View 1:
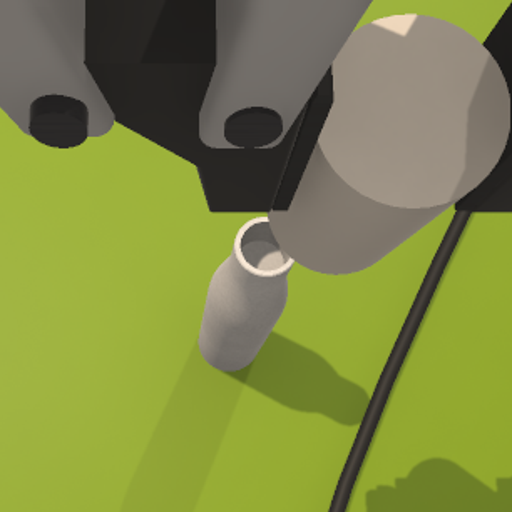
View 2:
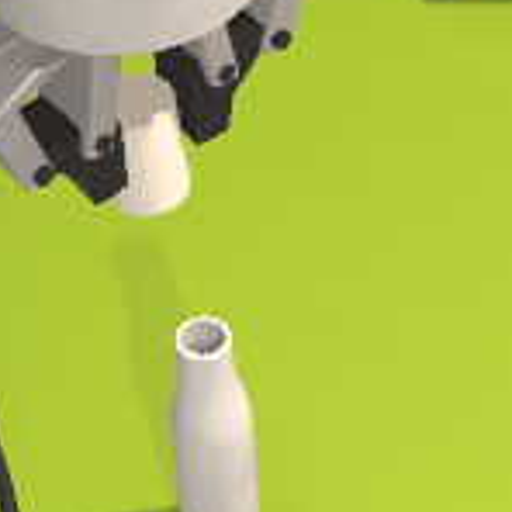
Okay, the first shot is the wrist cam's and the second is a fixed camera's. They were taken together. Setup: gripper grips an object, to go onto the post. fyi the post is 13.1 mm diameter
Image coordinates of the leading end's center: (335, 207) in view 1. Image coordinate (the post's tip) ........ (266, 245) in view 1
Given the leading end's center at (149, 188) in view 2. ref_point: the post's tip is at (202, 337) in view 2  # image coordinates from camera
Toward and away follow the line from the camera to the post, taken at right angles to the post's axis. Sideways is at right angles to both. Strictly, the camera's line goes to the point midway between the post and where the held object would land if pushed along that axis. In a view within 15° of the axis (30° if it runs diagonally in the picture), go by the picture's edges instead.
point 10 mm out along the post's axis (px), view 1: (275, 223)
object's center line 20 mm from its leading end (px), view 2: (135, 118)
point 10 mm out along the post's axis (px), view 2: (200, 309)
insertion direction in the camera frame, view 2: [0.05, 0.56, 0.83]
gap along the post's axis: 40.5 mm
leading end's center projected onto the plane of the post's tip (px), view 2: (163, 310)
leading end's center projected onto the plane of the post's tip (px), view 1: (279, 304)

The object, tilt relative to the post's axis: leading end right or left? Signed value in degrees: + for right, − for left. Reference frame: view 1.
-3

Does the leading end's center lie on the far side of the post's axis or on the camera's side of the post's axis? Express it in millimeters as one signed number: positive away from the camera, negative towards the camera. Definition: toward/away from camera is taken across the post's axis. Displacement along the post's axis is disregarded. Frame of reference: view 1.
-10.4

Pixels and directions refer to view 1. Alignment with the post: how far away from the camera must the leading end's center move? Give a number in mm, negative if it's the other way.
10.4

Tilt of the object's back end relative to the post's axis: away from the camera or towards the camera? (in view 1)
towards
